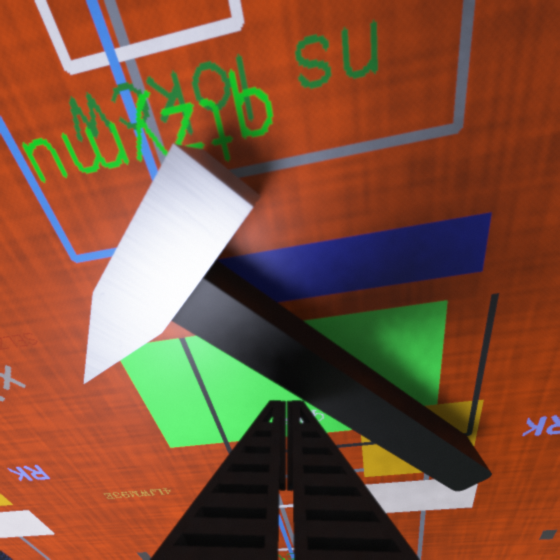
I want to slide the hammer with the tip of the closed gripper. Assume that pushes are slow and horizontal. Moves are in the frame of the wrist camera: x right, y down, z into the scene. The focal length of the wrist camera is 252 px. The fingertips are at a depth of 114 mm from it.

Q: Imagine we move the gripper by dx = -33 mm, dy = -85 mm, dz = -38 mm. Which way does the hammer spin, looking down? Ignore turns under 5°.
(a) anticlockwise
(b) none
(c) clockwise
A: a
